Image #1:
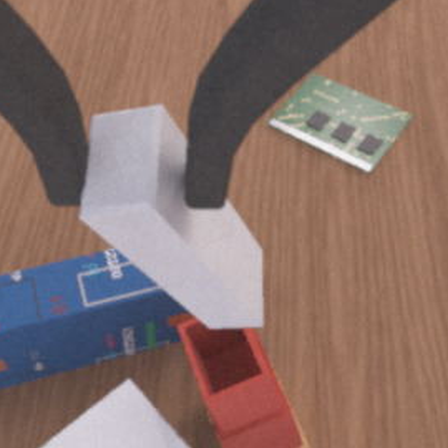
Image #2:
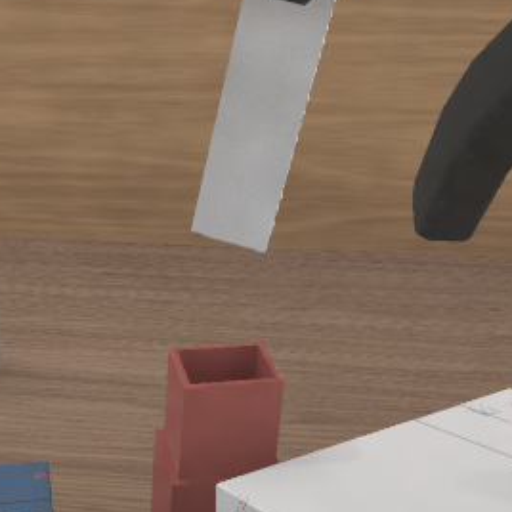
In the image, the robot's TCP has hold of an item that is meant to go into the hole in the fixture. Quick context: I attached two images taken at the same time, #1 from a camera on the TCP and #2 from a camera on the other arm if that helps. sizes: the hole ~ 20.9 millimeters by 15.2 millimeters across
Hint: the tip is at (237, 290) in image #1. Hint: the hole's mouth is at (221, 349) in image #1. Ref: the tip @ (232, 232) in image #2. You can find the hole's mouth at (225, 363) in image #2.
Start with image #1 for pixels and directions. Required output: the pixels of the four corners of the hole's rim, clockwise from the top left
(183, 327), (233, 306), (262, 373), (209, 396)

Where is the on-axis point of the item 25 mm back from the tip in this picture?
(204, 253)

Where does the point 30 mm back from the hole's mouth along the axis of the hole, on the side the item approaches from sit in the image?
(197, 300)

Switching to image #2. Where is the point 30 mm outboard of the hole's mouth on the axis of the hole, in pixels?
(234, 251)

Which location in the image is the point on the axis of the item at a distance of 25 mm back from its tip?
(255, 139)

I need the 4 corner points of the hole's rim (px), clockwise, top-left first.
(176, 350), (258, 345), (276, 377), (190, 384)

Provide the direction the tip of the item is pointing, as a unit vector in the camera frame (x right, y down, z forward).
[-0.20, 0.86, 0.47]

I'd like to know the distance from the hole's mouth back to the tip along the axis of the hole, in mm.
30.5

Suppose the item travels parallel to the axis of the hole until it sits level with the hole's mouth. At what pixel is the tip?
(222, 343)

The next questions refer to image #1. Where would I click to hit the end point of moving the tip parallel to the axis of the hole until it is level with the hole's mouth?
(256, 341)

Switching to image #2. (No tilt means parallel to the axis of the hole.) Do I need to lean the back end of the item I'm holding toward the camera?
No.

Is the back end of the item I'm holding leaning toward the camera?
Yes.

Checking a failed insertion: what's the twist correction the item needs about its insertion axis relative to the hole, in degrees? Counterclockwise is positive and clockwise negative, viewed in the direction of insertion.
24°

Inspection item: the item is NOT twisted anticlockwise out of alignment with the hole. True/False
True

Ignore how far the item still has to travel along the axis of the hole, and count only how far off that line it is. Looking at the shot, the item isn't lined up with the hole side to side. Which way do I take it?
Right

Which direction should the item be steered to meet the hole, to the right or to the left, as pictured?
It should be steered to the right.

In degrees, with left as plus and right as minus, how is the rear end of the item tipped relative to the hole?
-8°

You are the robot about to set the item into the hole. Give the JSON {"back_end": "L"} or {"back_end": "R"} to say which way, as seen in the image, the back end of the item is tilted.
{"back_end": "R"}

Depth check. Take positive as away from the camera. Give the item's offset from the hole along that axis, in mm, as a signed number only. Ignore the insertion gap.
+9.6

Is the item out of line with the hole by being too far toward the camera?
No

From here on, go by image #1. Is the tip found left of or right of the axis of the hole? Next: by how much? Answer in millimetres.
9.5 mm right

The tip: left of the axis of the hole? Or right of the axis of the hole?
right
